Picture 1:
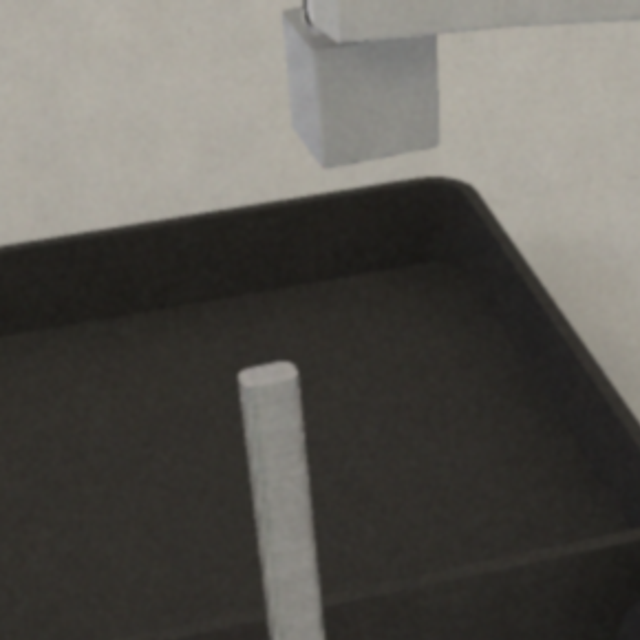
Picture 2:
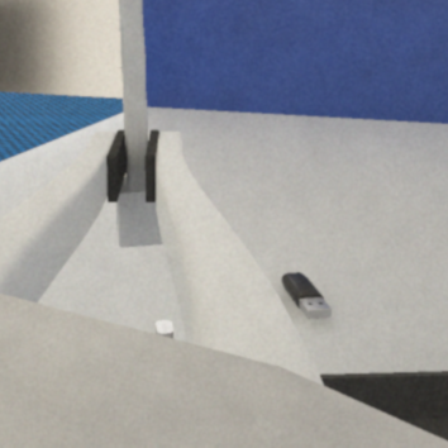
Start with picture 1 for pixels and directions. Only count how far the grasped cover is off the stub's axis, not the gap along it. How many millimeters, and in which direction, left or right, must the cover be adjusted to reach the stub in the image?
11.9 mm, left

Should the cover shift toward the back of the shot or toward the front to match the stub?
Toward the back

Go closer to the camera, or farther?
Farther.

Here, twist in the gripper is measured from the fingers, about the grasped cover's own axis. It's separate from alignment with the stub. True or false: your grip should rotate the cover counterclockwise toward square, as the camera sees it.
False
